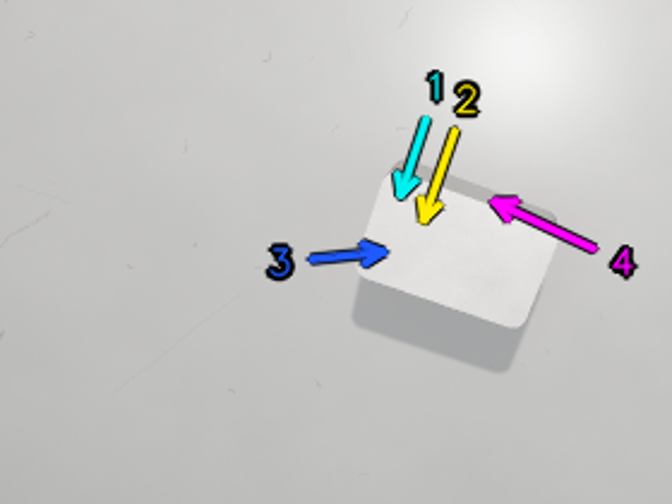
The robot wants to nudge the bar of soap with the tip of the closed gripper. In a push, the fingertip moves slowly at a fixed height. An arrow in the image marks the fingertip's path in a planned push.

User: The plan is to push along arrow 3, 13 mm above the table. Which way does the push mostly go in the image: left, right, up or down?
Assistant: right

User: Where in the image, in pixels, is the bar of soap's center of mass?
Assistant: [459, 243]

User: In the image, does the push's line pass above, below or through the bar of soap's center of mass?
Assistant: Through it

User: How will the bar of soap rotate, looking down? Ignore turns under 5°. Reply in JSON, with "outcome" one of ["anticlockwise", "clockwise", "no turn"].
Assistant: {"outcome": "no turn"}
